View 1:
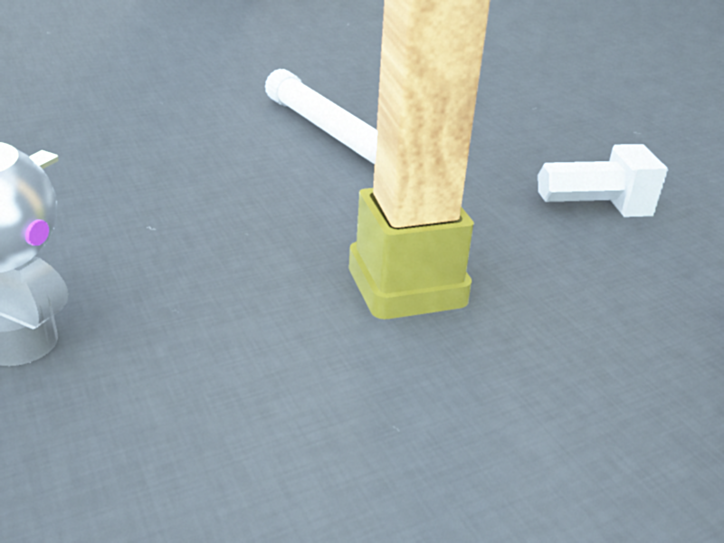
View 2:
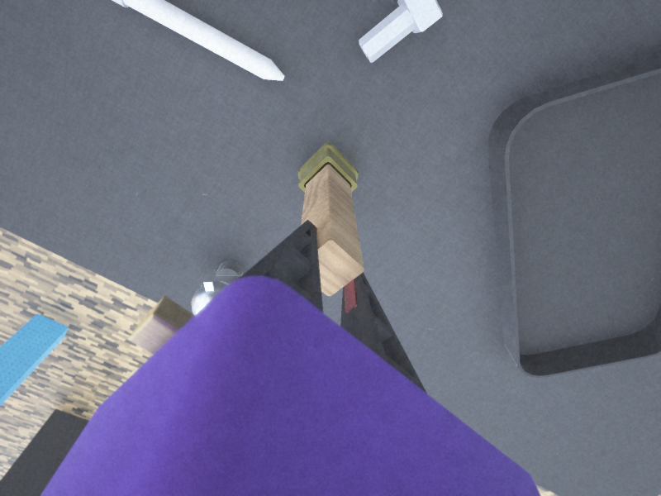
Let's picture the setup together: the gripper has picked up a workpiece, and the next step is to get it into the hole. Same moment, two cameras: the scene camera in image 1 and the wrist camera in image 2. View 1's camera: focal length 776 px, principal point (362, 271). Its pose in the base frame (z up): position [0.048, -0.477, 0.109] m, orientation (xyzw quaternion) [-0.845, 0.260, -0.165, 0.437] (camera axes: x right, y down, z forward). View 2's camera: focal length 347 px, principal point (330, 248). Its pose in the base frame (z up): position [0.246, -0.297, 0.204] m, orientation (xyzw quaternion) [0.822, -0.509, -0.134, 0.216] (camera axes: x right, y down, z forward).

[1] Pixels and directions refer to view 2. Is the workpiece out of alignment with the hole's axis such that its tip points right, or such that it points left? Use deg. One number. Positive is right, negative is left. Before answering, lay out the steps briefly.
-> Tip at (328, 186)
50 mm back along its center line: (328, 224)
If it were straight, that would be at (327, 220)
The difference has a component of 1.6 px right
At about 2.02 px/mm, that's 1.6 / 2.02 = 0.8 mm
Its tail end leans asin(0.8 / 50) = 1° that way, so its tip points left
Answer: -1
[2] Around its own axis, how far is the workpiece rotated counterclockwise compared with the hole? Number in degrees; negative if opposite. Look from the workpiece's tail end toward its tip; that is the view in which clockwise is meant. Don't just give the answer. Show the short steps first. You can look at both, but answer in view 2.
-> Across its tip, its midline runs from (316, 196) to (340, 175)
Matched to the hole, that would run from (316, 197) to (340, 174)
So it's rolled about 1° clockwise
Answer: -1
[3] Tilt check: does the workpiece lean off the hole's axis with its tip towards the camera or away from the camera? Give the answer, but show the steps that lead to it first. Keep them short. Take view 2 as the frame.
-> If it were straight, the workpiece would be seen about 19° from end-on
It's seen about 22° from end-on
Its tail end leans 22 - 19 = 3° away from the camera, so its tip points towards the camera
Answer: Towards
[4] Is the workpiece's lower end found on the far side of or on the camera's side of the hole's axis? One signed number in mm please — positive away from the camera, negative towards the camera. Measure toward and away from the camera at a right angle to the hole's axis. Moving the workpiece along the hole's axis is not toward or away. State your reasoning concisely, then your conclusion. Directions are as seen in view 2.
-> View 2: tip at (328, 186), hole at (328, 185)
View 1: tip at (415, 204), hole at (415, 206)
Let g be the gap along the axis, d the offset away from view 2's camera, and s the offset to the right in view 2
s ≈ 0.0 mm
In view 2 it looks 0.3 mm out along the axis: 0.33 g + 0.94 d = 0.3
In view 1 it looks 0.7 mm out along the axis: 0.87 g - 0.45 d - 0.19 s = 0.7
Solving: g = 0.8 mm, d = 0.0 mm
Answer: 0.0
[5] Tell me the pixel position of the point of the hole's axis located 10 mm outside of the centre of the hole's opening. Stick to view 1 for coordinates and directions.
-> (418, 176)
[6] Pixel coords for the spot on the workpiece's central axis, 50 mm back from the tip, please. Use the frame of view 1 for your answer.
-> (432, 37)
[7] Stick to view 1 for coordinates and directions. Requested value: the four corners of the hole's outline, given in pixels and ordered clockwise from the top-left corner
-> (367, 192), (436, 185), (465, 221), (391, 230)
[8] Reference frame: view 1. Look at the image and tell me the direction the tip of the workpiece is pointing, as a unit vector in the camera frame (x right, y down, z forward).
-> [-0.04, 0.80, 0.60]
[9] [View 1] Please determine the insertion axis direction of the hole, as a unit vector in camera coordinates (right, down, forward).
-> [-0.05, 0.82, 0.56]
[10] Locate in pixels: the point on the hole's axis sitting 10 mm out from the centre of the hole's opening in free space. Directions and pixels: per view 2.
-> (327, 191)
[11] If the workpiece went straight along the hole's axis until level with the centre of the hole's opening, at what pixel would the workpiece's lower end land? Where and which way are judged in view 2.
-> (328, 185)
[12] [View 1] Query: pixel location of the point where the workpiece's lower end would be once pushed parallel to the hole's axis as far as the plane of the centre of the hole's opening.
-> (415, 206)
